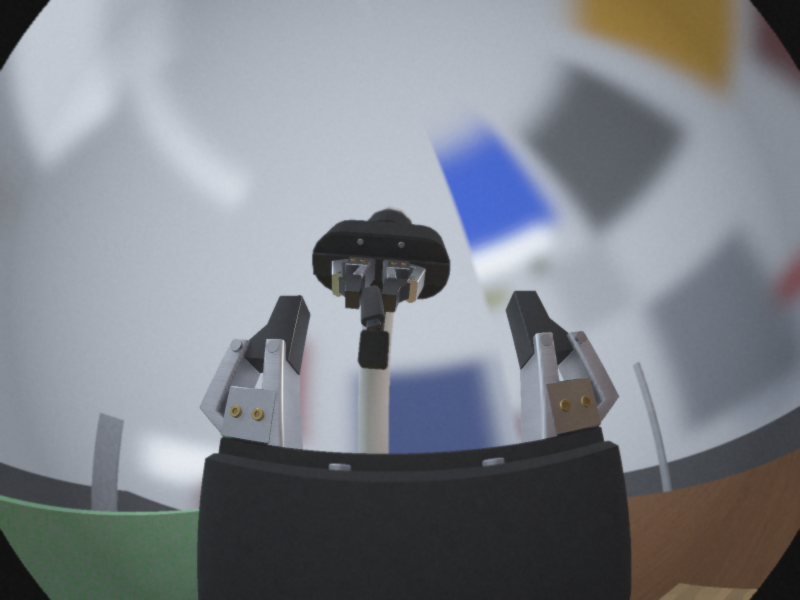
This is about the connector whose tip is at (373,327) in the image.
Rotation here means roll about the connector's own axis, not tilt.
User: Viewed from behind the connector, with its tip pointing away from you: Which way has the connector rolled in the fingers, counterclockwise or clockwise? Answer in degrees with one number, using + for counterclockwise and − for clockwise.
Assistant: -19
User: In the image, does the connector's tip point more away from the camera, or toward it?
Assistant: toward
